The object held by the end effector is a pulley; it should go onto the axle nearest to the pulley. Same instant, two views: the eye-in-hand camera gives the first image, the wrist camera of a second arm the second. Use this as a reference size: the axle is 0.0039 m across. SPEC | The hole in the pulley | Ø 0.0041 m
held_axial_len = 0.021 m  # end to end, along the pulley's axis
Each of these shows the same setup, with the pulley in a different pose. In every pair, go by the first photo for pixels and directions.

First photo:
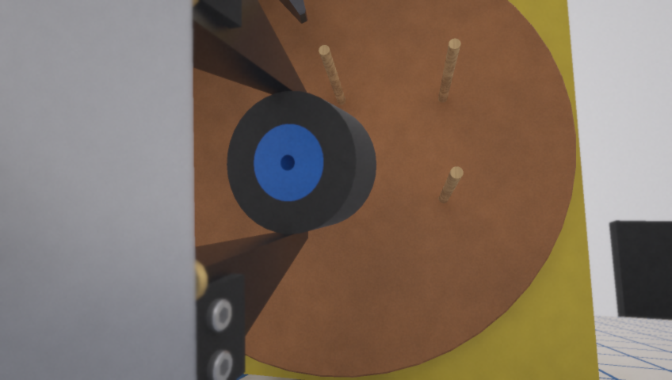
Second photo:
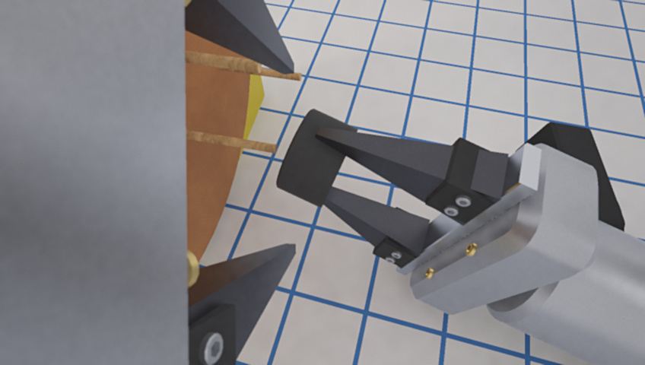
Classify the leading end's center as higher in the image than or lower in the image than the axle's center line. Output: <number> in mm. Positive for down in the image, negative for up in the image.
0.4
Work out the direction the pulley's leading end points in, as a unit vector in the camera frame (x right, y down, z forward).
[0.34, -0.01, 0.94]

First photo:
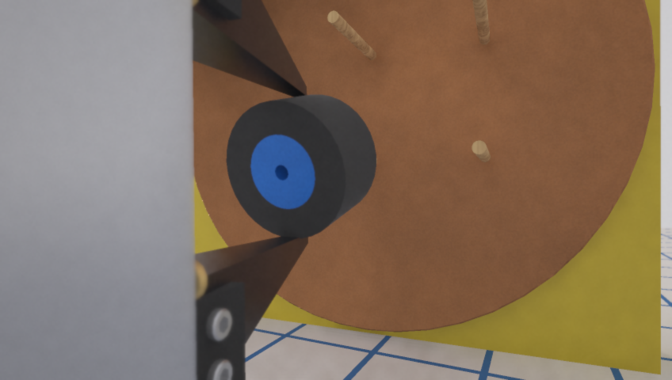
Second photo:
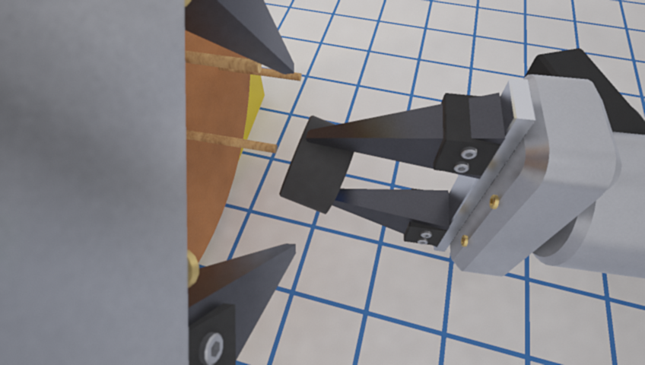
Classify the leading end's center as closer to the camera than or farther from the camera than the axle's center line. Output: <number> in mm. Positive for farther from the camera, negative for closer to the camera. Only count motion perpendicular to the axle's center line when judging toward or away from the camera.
0.6
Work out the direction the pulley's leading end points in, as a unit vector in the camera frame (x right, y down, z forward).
[0.45, -0.28, 0.85]

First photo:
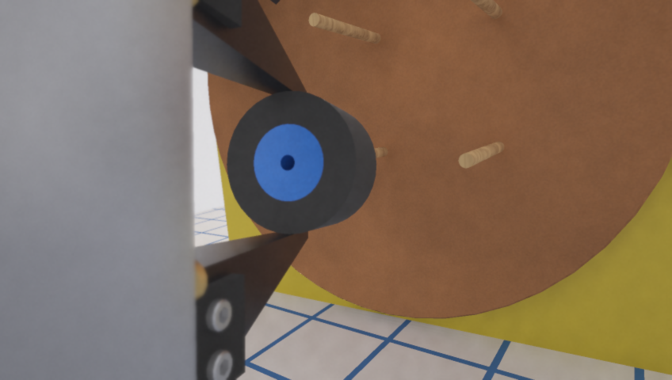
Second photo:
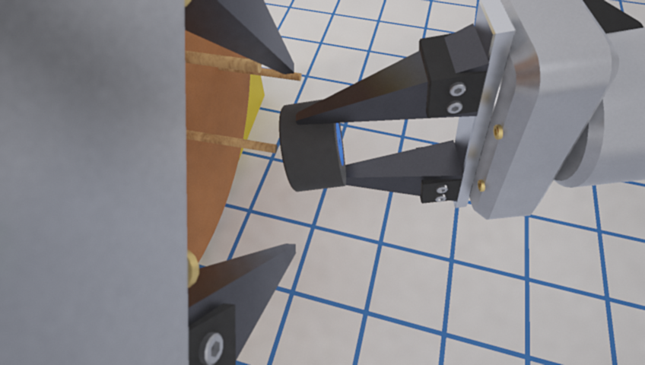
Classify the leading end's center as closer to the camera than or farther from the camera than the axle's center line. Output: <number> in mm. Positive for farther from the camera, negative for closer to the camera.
-1.2
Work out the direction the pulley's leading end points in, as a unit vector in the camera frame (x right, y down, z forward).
[0.34, -0.01, 0.94]

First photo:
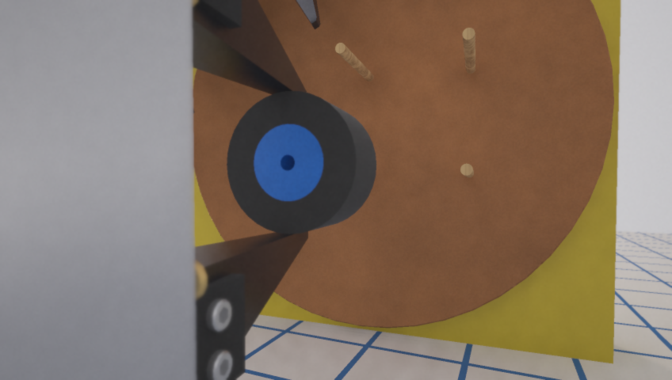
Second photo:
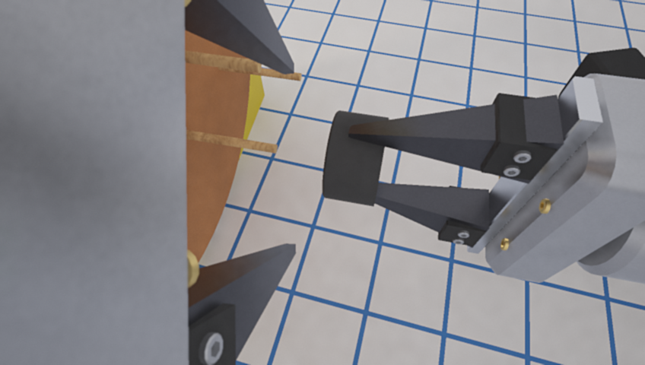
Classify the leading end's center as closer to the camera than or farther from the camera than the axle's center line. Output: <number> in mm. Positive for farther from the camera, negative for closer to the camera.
-1.5
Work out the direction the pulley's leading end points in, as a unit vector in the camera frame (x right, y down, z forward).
[0.34, -0.01, 0.94]
